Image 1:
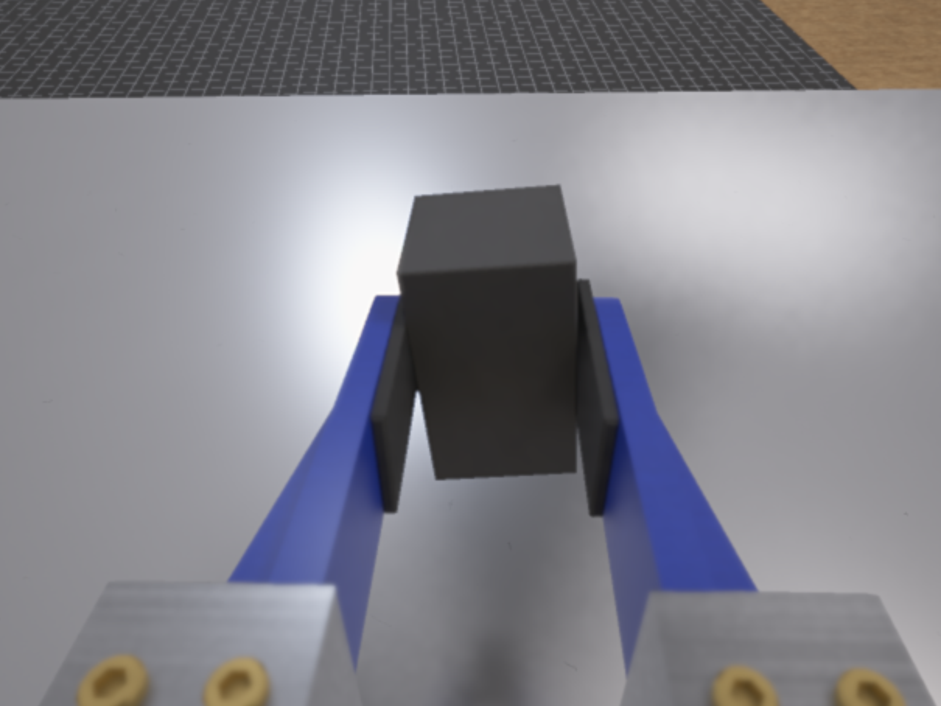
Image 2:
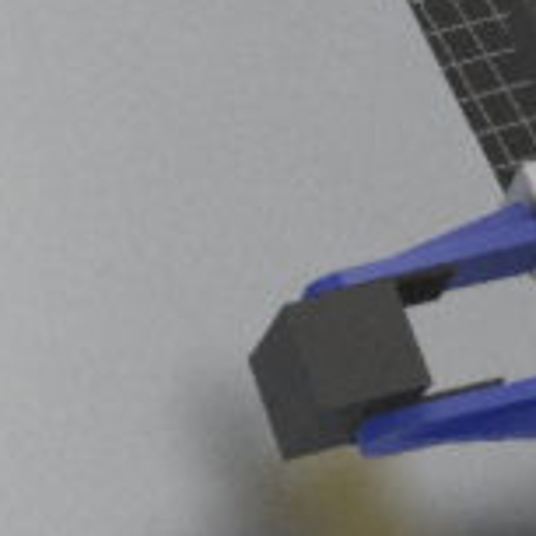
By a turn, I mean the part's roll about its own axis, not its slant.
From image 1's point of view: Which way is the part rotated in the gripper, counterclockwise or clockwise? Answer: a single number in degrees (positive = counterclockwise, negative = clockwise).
5
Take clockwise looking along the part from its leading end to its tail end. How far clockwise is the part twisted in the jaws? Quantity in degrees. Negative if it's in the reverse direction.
5
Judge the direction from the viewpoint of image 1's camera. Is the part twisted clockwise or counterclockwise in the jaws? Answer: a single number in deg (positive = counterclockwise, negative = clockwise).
5
